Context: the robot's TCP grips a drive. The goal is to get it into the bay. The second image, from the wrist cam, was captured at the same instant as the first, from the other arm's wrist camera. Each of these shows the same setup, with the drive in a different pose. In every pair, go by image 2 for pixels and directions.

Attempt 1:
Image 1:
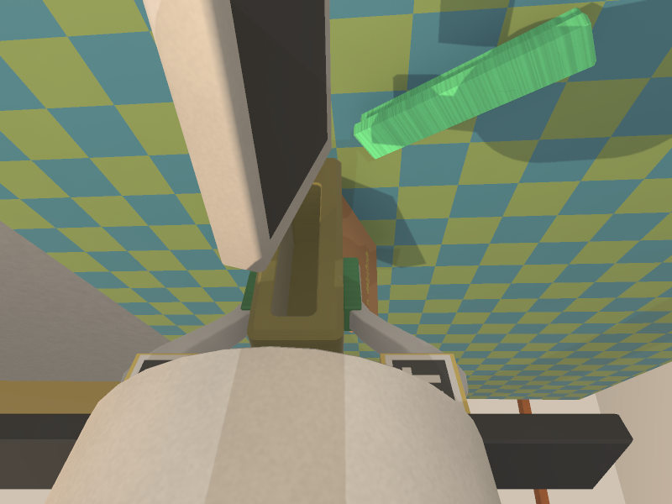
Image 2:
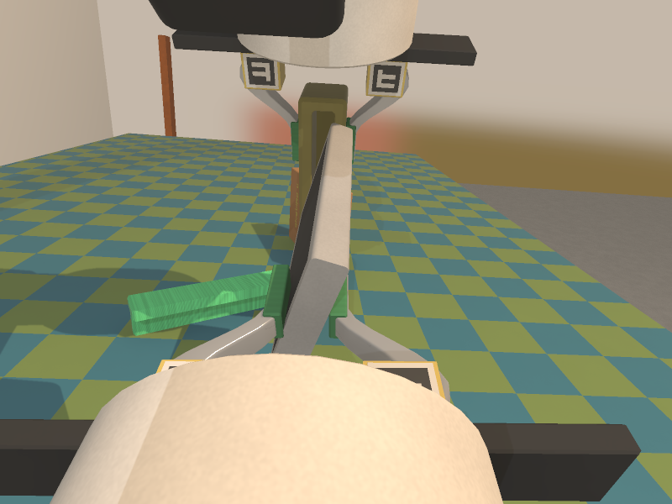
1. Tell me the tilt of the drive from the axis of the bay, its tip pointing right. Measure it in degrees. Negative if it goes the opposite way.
0
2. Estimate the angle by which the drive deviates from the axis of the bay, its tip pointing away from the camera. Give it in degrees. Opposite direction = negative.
0
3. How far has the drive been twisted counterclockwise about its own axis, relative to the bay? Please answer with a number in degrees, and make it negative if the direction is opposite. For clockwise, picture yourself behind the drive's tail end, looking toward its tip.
-16
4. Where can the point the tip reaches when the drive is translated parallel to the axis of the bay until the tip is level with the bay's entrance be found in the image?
(327, 162)

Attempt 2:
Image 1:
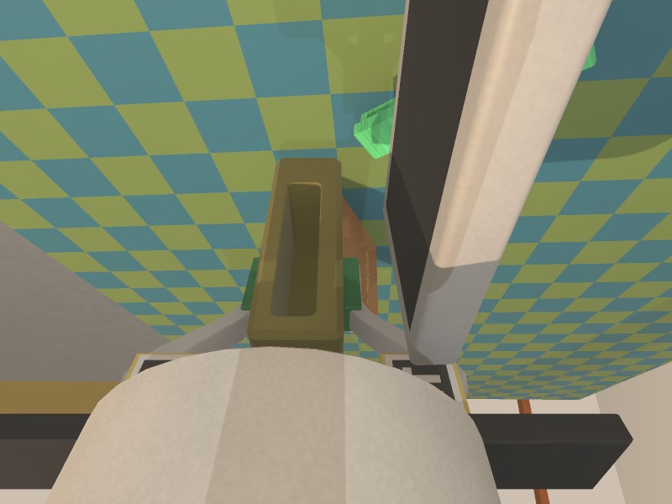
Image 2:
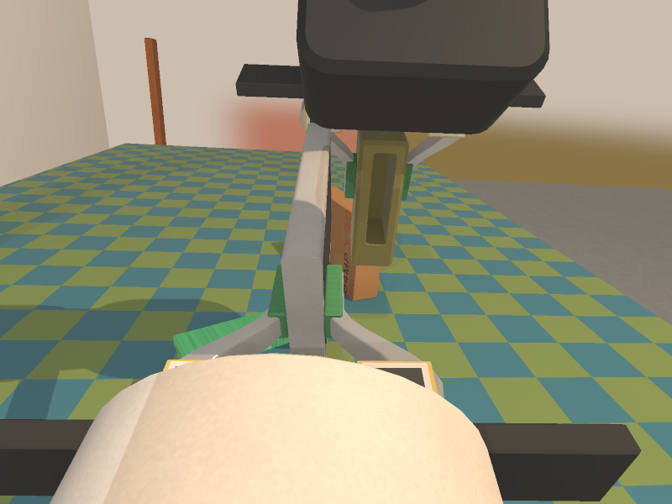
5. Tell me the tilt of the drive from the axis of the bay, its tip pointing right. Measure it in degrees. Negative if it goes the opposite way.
0
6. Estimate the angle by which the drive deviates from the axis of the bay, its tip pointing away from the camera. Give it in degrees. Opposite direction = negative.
0
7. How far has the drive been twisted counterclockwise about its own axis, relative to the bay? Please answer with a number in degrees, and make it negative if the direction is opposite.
+2
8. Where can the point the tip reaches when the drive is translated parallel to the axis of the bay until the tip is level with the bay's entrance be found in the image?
(320, 174)

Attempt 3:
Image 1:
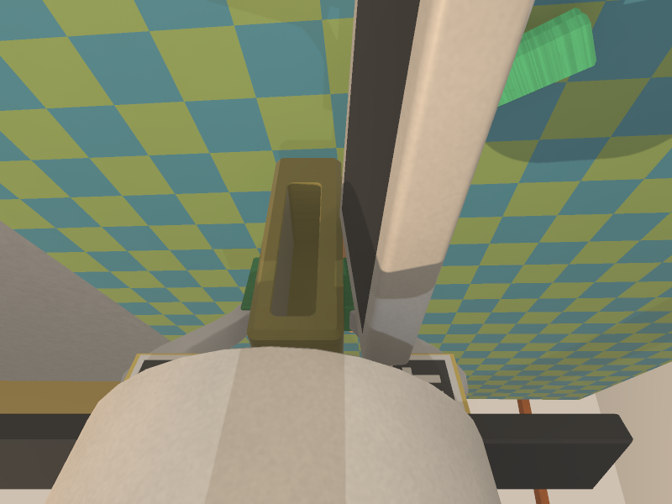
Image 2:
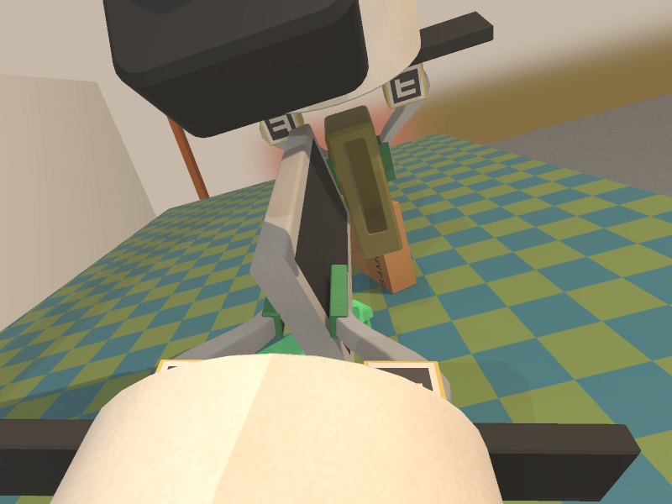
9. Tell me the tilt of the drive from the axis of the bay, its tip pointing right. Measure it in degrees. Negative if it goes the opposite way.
+3
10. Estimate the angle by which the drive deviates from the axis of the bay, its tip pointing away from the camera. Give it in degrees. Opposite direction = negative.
-1
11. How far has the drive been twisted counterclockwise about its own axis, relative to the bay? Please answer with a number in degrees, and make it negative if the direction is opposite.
+6
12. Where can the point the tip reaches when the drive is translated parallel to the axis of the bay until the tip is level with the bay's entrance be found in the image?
(321, 175)

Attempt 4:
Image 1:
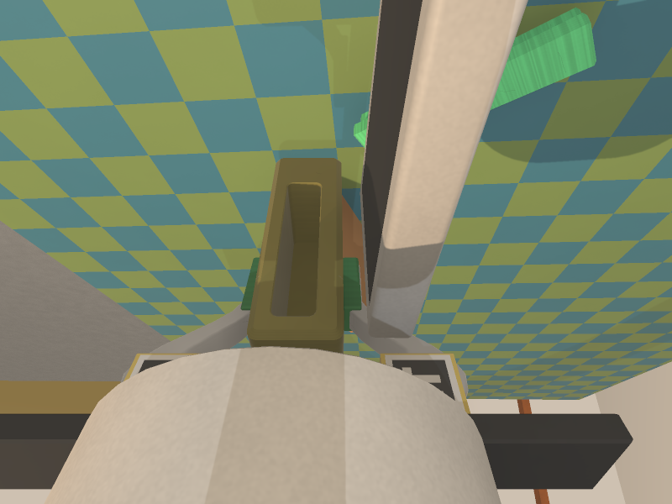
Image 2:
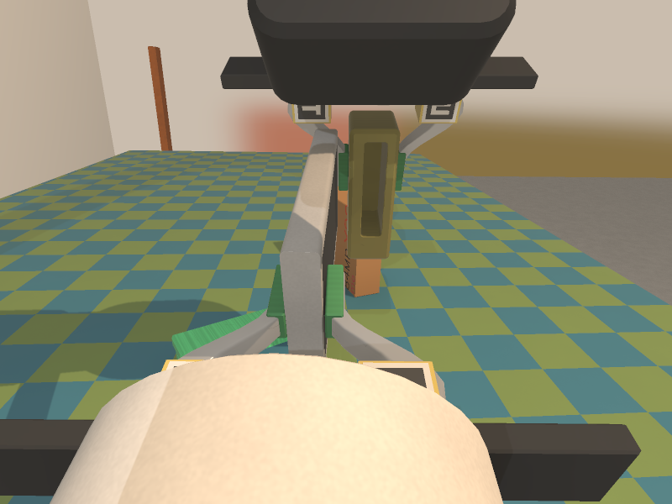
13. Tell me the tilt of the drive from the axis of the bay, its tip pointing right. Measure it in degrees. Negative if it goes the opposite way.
+2
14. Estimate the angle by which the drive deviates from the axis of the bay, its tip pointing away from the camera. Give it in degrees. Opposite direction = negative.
+2
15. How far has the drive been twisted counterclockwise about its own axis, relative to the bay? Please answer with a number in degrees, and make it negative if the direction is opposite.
0
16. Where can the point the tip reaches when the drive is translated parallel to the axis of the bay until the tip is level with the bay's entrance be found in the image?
(327, 180)

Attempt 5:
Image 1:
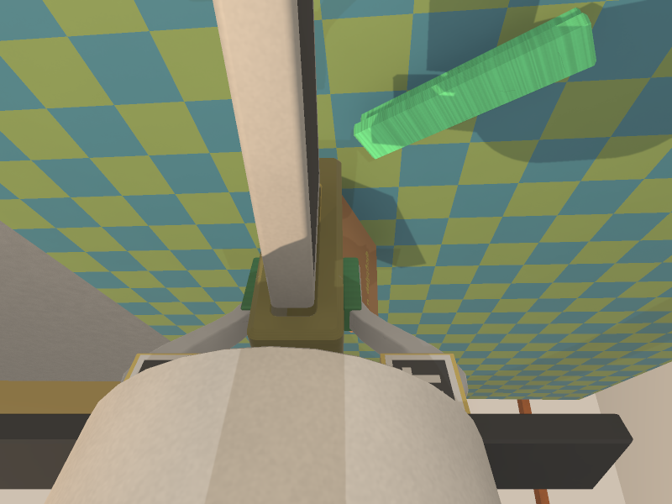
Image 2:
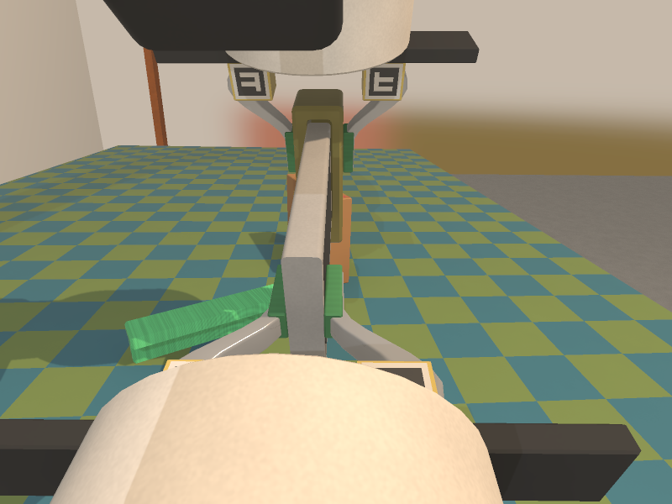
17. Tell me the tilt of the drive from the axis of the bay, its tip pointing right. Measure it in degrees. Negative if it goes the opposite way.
0
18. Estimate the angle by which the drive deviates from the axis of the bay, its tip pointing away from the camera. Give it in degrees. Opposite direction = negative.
0
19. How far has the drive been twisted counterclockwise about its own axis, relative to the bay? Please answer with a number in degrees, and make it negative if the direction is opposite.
0
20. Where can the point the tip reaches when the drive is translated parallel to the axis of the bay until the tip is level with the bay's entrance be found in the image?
(320, 173)

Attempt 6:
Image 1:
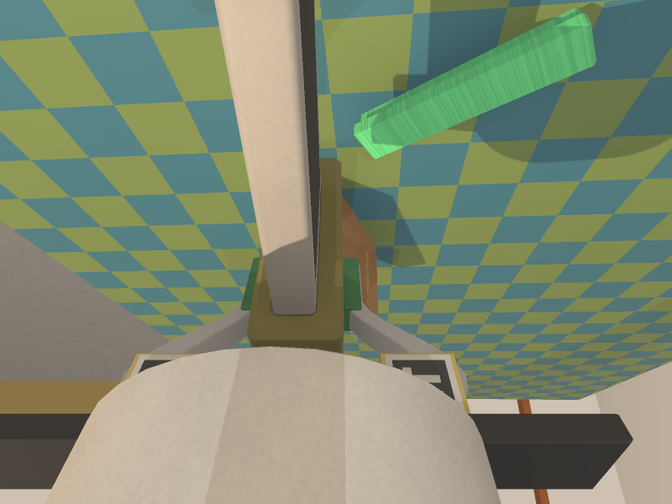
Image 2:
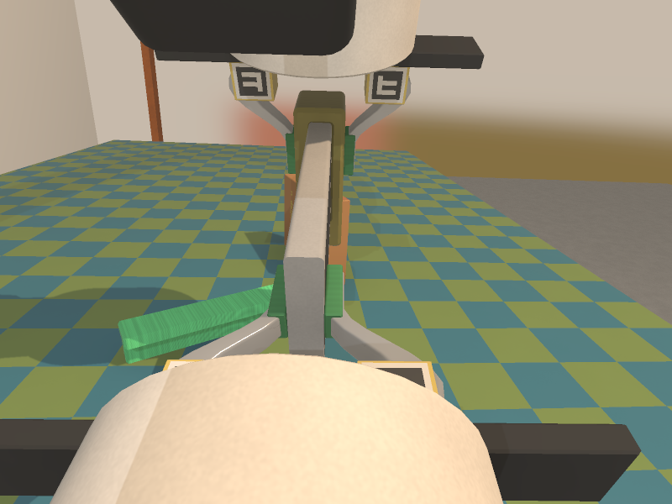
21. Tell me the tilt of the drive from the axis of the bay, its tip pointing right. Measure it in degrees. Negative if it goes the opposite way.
0
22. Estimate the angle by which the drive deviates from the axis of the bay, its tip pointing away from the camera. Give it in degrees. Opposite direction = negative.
0
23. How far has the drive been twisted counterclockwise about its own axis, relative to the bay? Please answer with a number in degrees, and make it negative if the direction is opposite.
0
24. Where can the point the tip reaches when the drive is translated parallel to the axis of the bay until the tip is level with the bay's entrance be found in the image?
(320, 175)
